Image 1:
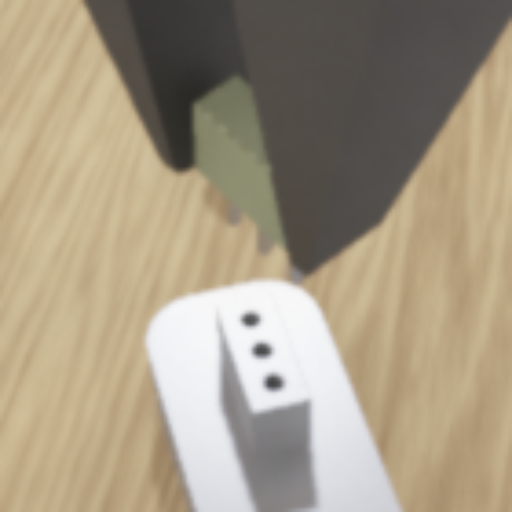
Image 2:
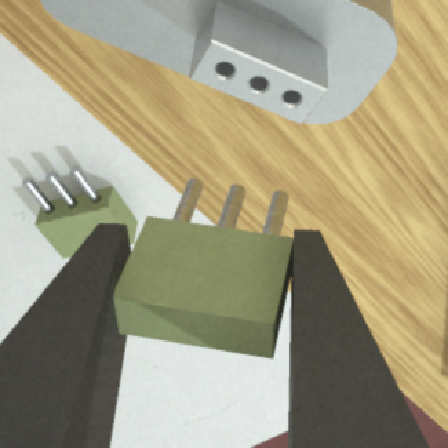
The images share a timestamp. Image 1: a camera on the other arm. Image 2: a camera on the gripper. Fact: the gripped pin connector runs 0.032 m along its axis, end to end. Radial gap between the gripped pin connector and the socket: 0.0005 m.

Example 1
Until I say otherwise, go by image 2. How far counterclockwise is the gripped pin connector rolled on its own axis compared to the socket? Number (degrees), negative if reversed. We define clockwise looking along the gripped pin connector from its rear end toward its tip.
27
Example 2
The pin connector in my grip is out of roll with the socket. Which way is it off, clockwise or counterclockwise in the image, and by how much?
Counterclockwise, by 27°.
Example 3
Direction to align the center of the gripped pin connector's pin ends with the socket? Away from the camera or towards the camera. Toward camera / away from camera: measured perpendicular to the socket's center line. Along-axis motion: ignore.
Away
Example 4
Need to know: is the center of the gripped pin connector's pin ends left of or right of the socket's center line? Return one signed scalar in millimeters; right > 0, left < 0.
-2.5
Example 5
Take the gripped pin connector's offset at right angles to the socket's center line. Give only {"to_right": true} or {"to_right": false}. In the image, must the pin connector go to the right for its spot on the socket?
{"to_right": true}
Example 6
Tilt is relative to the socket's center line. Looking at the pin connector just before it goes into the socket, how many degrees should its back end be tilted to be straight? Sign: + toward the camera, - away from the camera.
-4°
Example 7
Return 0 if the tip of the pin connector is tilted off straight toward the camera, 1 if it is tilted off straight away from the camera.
1
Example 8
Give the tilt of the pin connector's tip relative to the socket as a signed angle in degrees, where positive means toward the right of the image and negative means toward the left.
+9°
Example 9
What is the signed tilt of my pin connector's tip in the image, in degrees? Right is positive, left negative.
9°
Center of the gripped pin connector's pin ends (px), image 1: (264, 247)
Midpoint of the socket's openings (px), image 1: (262, 350)
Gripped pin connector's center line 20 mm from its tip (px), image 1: (267, 179)
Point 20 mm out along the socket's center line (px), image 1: (259, 281)
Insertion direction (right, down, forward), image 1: [-0.02, 0.72, 0.70]
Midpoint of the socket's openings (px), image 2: (258, 85)
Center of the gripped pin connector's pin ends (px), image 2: (237, 190)
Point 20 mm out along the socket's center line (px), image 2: (254, 150)
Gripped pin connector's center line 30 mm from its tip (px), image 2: (196, 320)
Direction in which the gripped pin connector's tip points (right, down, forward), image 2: [0.17, -0.59, 0.79]
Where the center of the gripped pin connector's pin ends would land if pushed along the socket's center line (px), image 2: (247, 81)
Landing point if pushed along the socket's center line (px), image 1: (267, 359)
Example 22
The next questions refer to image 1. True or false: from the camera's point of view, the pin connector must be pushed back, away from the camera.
True
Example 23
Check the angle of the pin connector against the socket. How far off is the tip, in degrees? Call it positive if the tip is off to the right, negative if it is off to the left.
-2°
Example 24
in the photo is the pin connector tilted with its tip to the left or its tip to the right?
left
